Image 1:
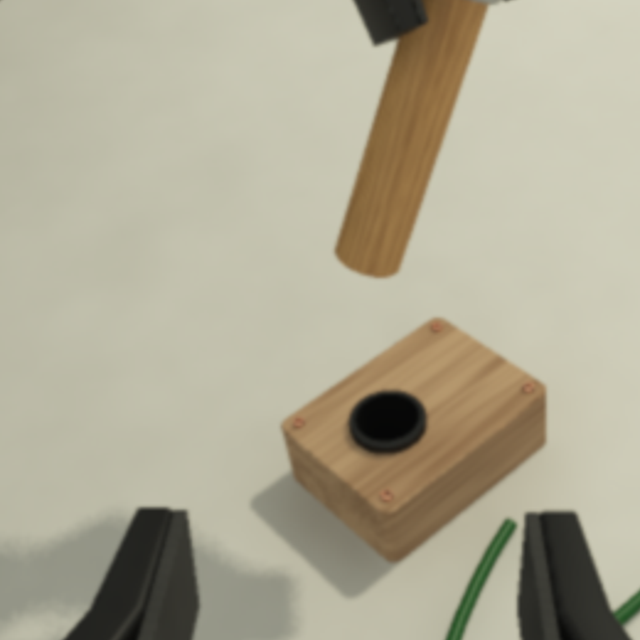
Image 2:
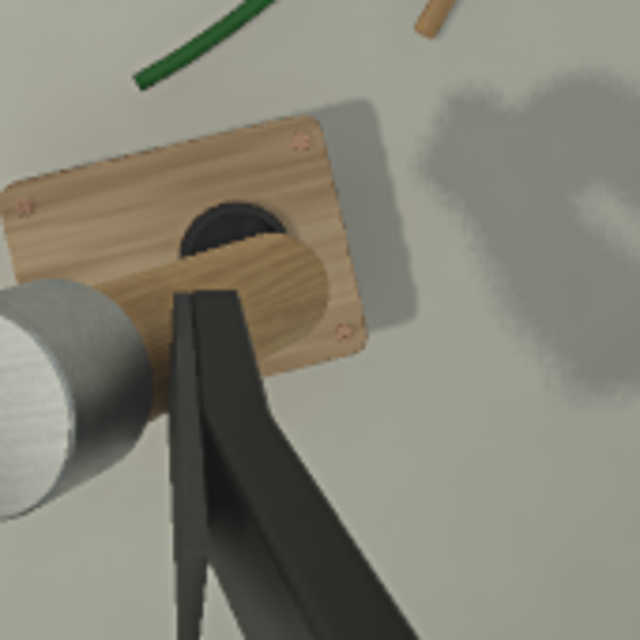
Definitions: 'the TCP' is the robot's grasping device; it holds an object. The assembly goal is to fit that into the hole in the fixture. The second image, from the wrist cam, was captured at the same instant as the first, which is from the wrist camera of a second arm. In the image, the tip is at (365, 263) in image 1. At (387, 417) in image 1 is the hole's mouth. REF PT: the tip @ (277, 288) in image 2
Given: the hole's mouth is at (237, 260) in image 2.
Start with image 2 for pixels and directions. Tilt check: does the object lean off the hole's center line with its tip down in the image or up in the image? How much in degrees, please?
up, 2°
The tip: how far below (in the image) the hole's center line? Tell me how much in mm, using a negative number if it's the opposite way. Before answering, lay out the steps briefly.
Tip at (277, 288), hole at (237, 260)
Gap along the axis ≈ 64.0 mm
Pushed straight in, it lands at (237, 254)
Its miss has a component of 5.4 px up in the image
Scale that way ≈ 4.6 px/mm
Offset = 5.4 / 4.6 = 1.2 mm
Answer: -1.2
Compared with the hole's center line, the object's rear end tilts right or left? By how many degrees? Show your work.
Tip at (277, 288)
50 mm back along its center line: (155, 340)
If it were straight, that would be at (329, 330)
The difference has a component of 169.7 px left
At about 7.48 px/mm, that's 169.7 / 7.48 = 22.7 mm
Its rear end leans asin(22.7 / 50) = 27° that way, so its tip points right
Answer: left, 27°
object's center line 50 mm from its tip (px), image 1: (421, 90)
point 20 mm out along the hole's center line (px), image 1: (380, 373)
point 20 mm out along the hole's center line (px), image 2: (247, 269)
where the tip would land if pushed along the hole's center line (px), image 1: (388, 419)
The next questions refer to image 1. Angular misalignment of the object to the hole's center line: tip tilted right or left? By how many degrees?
left, 24°
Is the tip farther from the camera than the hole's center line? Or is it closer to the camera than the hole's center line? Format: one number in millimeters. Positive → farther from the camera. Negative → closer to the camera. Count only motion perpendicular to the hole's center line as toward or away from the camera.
-1.1
